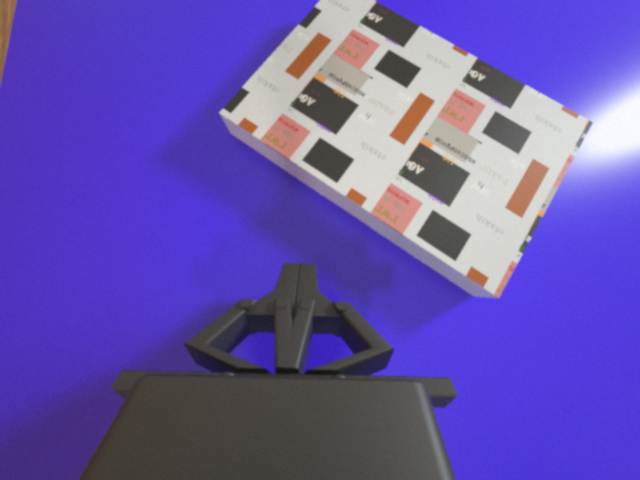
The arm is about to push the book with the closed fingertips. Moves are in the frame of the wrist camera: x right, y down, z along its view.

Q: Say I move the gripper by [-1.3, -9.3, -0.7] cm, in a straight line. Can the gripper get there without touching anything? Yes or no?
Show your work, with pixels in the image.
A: Path of the gripper's tip: [299, 272] to [274, 92]
Height above the table: 1.5 cm to 3.9 cm
Nothing is in the way.
Answer: Yes

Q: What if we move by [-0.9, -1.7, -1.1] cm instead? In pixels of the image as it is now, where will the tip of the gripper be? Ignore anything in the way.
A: [280, 241]

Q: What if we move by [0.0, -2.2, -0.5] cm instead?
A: [299, 232]
